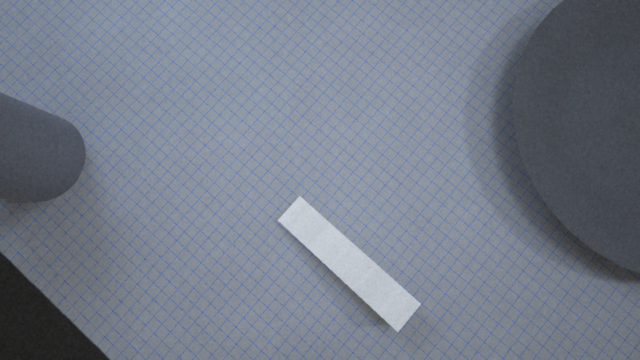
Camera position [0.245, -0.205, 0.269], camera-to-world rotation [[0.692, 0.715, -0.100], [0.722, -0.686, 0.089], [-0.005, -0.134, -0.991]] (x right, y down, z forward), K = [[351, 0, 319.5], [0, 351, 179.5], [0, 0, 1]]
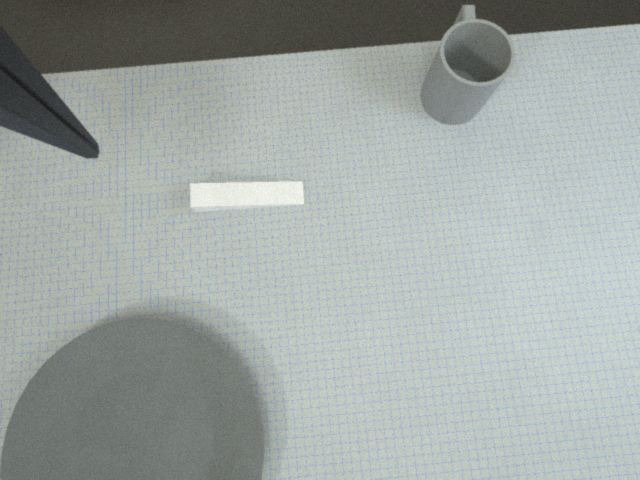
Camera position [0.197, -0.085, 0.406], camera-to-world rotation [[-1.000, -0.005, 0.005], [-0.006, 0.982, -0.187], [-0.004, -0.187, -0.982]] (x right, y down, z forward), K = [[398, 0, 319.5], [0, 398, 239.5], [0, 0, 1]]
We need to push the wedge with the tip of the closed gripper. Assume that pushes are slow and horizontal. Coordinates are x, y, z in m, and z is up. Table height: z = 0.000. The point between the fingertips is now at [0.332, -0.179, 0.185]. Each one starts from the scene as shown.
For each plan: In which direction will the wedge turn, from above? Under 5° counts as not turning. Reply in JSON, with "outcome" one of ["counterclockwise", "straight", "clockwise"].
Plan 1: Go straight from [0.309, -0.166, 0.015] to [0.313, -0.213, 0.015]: {"outcome": "clockwise"}
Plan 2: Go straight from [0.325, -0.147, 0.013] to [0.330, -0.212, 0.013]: {"outcome": "clockwise"}
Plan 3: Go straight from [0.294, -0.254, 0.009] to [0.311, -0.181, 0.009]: {"outcome": "counterclockwise"}
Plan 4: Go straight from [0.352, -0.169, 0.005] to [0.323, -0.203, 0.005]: {"outcome": "clockwise"}
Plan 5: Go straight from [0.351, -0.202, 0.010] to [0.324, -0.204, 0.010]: {"outcome": "straight"}
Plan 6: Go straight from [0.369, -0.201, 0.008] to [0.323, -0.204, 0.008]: {"outcome": "straight"}
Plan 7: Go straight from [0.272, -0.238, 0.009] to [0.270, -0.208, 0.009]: {"outcome": "clockwise"}
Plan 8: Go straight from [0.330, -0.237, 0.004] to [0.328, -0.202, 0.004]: {"outcome": "counterclockwise"}
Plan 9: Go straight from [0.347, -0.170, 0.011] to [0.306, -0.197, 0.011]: {"outcome": "clockwise"}
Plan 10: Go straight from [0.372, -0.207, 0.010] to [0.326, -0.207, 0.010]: {"outcome": "straight"}
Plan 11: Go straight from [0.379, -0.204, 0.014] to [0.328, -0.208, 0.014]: {"outcome": "straight"}
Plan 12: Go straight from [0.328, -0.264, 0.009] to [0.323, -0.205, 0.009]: {"outcome": "counterclockwise"}
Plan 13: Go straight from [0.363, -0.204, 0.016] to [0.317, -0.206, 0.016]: {"outcome": "straight"}
